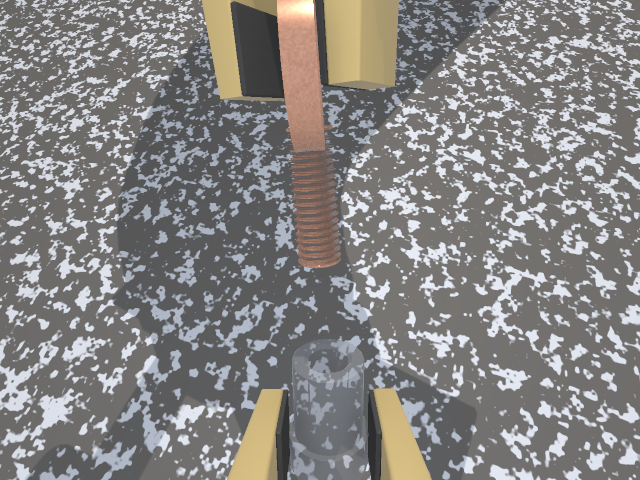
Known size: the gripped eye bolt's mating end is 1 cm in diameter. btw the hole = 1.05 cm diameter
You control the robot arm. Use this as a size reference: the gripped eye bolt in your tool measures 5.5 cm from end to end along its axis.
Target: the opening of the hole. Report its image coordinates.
(327, 357)
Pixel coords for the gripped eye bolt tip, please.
(319, 260)
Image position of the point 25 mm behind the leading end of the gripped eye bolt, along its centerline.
(310, 148)
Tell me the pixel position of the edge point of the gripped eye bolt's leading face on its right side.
(340, 259)
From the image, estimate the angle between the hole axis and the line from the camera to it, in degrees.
55.5
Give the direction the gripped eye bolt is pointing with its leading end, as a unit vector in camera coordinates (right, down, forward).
[0.07, 0.95, 0.29]
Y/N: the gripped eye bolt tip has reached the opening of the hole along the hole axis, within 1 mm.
No
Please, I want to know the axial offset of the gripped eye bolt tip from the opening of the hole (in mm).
26.5
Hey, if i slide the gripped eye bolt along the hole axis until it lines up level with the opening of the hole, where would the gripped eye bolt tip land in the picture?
(321, 361)
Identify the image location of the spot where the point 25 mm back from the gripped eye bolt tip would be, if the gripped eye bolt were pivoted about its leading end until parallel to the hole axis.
(318, 147)
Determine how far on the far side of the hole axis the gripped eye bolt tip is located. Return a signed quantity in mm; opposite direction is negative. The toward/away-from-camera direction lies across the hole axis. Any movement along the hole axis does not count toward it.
-1.5
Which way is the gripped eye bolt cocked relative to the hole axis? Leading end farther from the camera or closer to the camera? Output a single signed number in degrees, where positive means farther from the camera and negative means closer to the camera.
0.3
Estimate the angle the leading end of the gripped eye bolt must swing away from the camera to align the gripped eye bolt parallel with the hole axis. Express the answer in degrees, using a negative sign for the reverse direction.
-0.3
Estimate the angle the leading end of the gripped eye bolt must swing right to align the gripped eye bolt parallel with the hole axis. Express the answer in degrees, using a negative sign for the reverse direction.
-3.5
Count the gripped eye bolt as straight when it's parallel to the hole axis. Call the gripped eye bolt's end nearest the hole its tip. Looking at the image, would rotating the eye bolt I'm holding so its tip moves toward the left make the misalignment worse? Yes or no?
No
